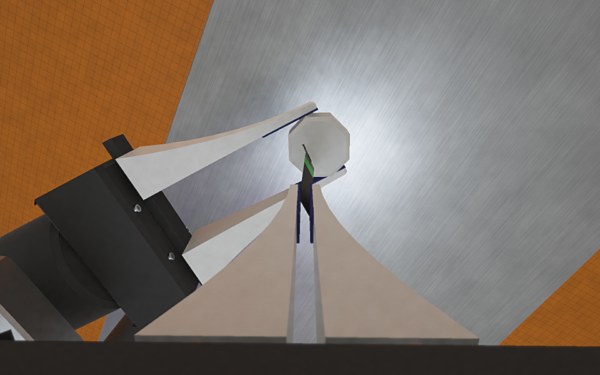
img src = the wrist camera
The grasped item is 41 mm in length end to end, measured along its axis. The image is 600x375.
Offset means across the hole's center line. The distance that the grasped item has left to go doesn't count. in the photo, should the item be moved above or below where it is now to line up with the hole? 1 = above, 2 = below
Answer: 1
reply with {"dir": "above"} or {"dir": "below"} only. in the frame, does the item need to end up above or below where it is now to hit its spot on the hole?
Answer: {"dir": "above"}
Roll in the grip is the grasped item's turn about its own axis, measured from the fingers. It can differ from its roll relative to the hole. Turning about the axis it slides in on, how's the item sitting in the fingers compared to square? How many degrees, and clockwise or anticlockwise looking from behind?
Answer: 25 degrees anticlockwise
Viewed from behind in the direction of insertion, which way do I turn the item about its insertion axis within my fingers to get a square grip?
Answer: Clockwise
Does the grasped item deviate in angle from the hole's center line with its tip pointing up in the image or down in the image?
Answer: up
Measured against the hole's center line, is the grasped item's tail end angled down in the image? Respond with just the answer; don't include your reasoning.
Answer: yes
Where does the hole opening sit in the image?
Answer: (307, 153)
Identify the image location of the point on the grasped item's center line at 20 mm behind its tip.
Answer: (307, 181)
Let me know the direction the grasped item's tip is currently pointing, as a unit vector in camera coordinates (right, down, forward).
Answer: [0.09, -0.58, 0.81]
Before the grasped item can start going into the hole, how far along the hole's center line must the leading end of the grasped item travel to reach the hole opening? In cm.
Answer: Can't tell exactly from nearly end-on: probably 0.00 to 1.50 cm. A look from the side would settle it.
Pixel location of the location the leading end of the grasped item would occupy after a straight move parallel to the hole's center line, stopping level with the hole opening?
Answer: (309, 159)
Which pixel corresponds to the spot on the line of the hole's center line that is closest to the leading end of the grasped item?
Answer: (307, 155)
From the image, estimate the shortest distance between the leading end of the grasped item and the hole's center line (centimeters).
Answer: 0.35
